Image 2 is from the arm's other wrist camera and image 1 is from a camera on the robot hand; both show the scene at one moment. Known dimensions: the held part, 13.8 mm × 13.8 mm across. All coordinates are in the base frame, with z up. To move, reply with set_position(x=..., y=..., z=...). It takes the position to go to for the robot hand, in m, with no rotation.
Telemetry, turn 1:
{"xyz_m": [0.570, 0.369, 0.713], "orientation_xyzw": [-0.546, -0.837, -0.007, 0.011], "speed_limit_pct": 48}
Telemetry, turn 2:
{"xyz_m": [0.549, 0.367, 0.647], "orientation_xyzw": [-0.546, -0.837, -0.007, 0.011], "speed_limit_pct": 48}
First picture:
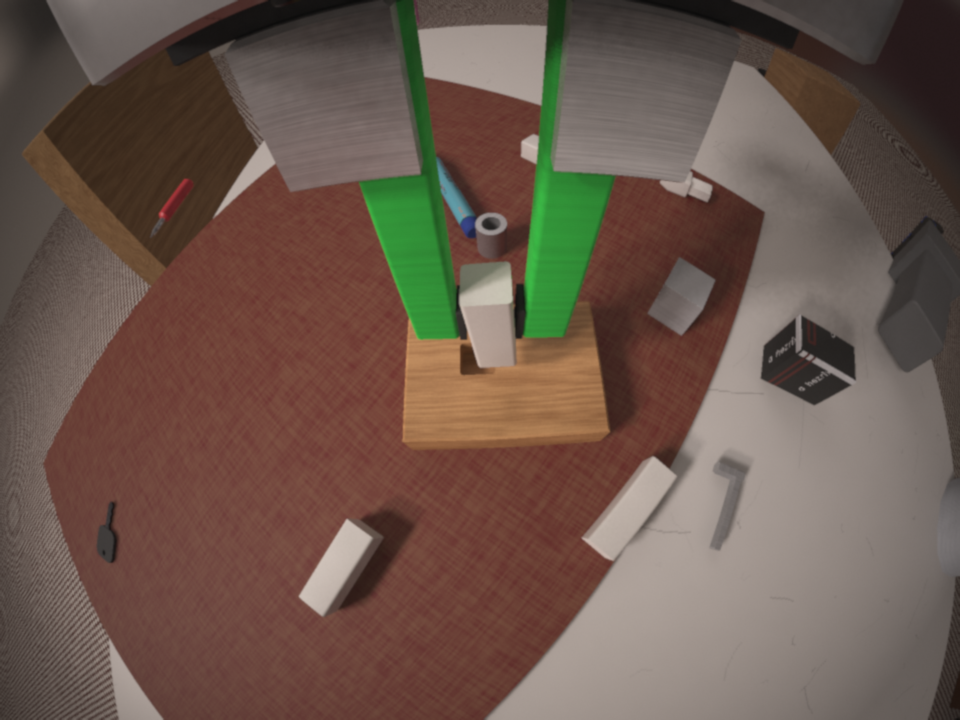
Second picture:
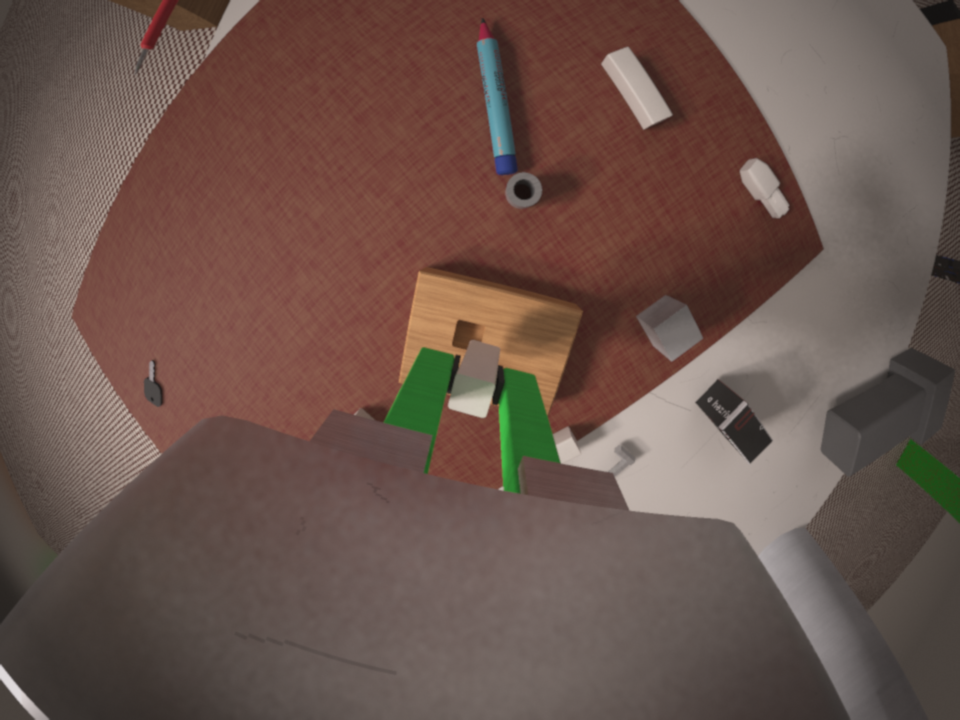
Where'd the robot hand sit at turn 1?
[0.570, 0.369, 0.713]
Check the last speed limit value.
48%
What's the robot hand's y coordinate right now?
0.367 m
